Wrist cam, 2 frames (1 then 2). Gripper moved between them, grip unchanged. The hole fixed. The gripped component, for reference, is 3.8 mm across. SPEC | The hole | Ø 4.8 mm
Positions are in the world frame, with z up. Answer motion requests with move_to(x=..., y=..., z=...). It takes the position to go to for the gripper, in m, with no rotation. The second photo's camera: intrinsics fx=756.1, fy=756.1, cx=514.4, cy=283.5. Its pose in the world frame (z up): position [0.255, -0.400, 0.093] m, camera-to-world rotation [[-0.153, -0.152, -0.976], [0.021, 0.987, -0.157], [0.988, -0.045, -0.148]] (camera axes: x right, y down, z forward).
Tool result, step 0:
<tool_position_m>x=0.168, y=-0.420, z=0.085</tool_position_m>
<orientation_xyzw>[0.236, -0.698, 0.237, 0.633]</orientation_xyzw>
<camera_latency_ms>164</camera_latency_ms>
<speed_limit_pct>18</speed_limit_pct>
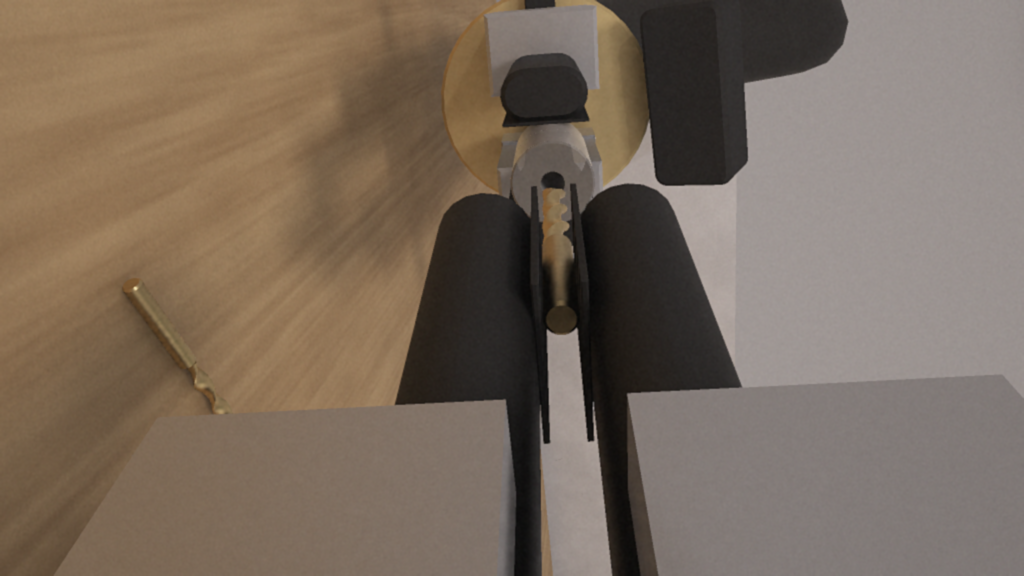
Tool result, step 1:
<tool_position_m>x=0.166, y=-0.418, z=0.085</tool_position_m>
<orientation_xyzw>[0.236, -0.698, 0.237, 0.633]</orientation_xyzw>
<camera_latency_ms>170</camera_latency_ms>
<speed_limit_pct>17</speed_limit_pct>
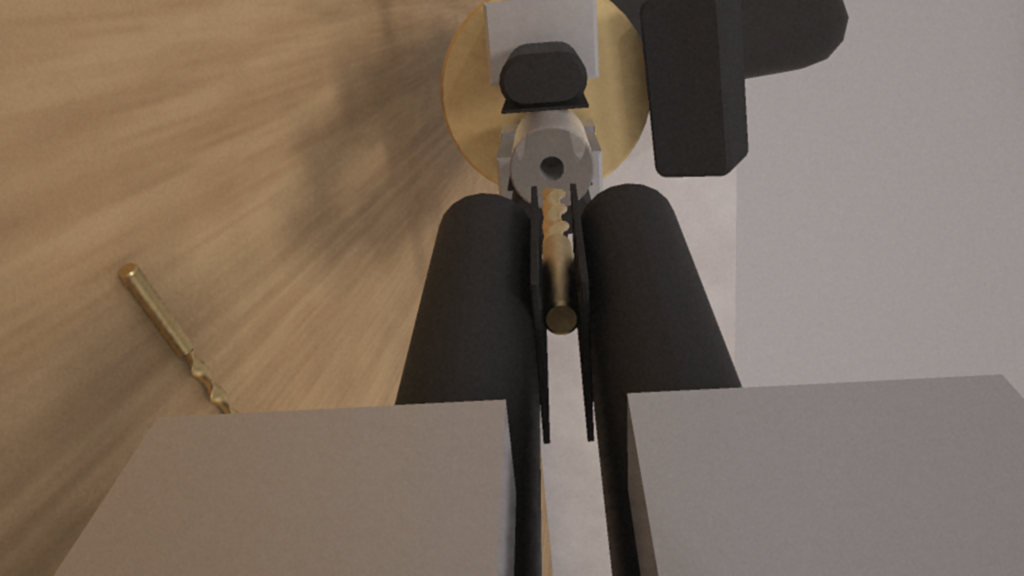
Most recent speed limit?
17%
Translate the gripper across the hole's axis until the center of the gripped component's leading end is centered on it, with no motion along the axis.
move_to(x=0.166, y=-0.418, z=0.085)
